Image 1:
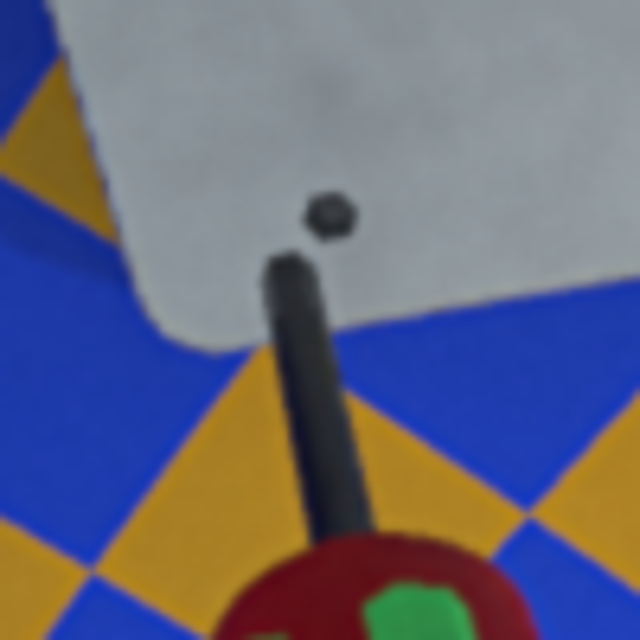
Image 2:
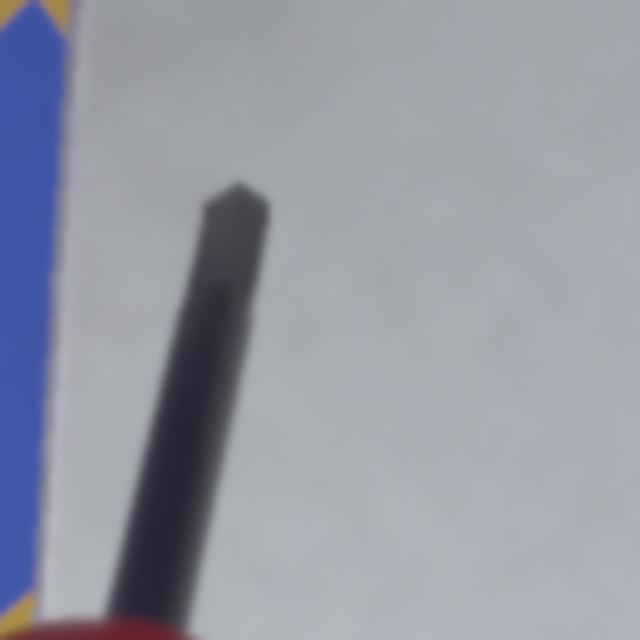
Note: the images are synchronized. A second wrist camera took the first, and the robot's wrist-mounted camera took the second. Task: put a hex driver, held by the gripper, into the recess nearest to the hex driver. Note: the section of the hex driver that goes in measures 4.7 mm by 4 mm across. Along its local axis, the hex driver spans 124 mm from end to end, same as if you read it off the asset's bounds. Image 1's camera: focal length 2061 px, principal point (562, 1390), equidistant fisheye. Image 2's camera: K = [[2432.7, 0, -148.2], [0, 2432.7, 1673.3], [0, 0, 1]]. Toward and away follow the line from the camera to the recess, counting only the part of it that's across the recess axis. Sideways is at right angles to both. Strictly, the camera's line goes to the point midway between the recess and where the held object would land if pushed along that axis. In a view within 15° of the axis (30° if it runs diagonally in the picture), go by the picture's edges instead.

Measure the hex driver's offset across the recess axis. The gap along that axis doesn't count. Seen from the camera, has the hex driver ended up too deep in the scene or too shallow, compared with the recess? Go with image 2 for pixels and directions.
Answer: Too shallow
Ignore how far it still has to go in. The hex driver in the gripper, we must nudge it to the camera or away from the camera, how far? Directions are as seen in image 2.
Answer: Away from the camera, 3.2 mm.
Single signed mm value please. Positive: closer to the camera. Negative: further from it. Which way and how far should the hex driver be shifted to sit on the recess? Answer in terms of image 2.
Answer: -3.2
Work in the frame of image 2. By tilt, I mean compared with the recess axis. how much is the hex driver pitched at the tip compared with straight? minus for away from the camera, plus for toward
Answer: +4°
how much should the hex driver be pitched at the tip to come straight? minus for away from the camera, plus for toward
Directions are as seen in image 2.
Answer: -4°
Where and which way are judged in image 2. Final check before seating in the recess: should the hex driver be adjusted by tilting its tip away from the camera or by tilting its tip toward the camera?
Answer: It should be adjusted by tilting its tip 4° away from the camera.
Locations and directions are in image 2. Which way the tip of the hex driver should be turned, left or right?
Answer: It should be turned to the left.
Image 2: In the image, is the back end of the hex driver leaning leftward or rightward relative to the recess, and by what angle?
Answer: Leftward, 14°
